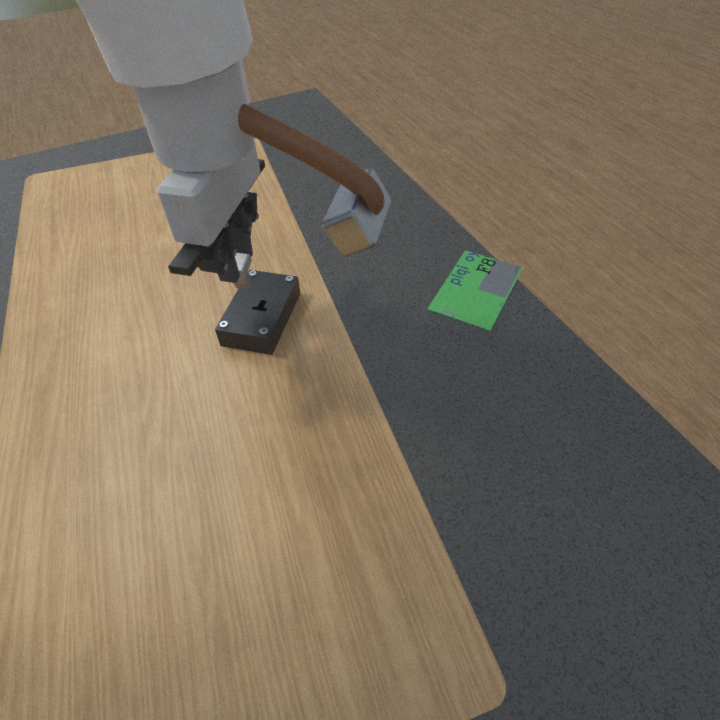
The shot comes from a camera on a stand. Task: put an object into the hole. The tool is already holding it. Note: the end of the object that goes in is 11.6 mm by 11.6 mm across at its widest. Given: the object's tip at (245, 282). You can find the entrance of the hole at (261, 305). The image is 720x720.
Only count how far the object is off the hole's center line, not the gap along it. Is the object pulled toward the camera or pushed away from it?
pushed
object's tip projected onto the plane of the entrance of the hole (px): (251, 304)
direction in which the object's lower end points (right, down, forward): [0.08, 0.43, 0.90]

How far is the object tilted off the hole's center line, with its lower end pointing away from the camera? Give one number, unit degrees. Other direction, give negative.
13
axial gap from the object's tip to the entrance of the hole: 22 mm

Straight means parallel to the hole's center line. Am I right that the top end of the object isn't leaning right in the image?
Yes

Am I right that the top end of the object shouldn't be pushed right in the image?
No
